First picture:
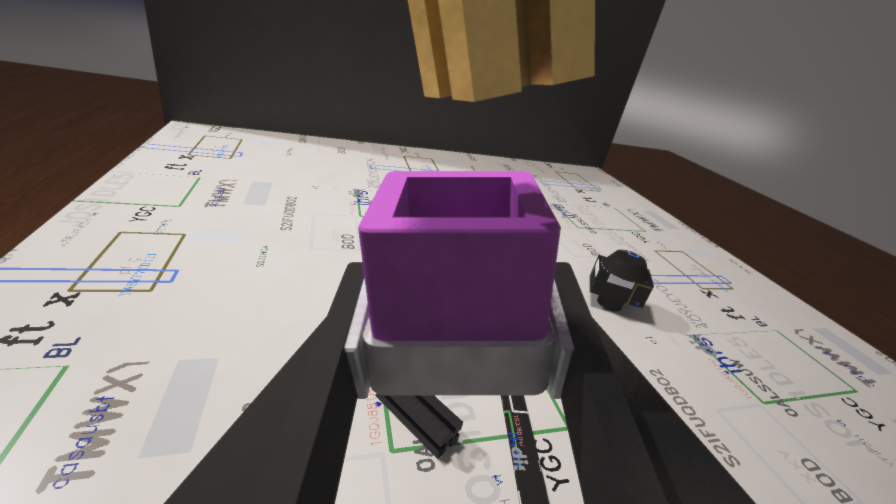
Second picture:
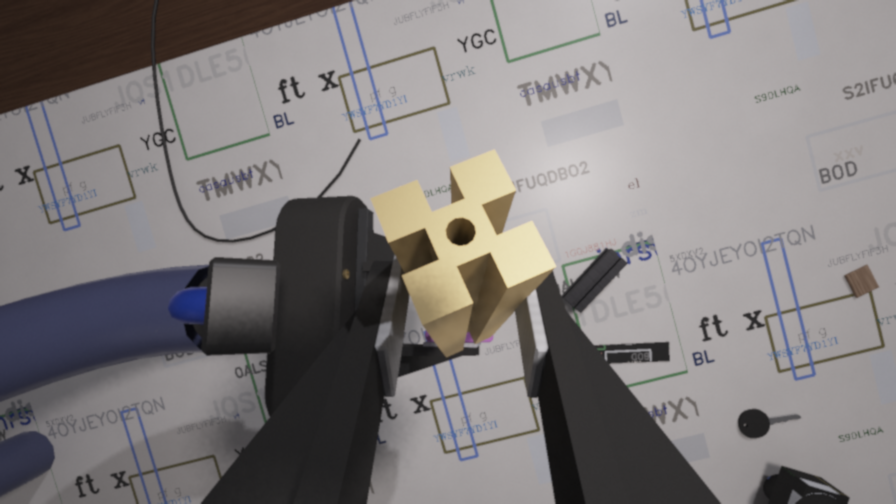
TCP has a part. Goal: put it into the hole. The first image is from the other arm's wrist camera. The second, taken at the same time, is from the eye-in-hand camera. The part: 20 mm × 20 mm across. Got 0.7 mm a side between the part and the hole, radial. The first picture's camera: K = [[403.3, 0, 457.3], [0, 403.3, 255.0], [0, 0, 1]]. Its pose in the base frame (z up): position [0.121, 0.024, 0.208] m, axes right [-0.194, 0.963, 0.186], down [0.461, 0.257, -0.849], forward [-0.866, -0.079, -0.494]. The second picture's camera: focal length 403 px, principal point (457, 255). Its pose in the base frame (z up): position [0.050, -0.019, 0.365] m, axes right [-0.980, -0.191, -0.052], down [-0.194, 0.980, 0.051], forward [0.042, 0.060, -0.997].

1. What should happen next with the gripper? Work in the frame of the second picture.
Tilt the part's tail end 8.5 deg toward the bottom of the picture, pivoting on its tip. Roll it 23.9 deg clockwise, as seen from its tail end. Shift the part 7 mm toward the top of the picture. Then slide it straight in.
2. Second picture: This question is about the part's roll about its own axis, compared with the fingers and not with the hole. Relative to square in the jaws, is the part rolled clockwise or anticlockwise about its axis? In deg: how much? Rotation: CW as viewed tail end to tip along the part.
24.0 deg anticlockwise
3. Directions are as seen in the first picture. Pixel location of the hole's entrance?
(459, 194)
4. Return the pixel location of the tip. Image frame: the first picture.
(502, 87)
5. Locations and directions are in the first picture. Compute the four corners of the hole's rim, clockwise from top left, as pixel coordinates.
(407, 177), (511, 177), (526, 217), (392, 217)
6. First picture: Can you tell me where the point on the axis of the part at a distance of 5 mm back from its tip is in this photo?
(499, 52)
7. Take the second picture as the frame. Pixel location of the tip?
(459, 324)
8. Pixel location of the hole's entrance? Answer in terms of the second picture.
(459, 307)
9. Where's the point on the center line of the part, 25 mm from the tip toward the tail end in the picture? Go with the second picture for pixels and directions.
(459, 316)
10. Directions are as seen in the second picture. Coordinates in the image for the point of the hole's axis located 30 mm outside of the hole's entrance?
(458, 307)
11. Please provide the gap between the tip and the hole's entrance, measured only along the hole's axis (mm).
18
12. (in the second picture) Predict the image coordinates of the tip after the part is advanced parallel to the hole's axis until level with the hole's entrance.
(459, 323)
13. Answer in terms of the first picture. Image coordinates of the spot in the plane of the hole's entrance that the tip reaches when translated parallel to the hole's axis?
(497, 194)
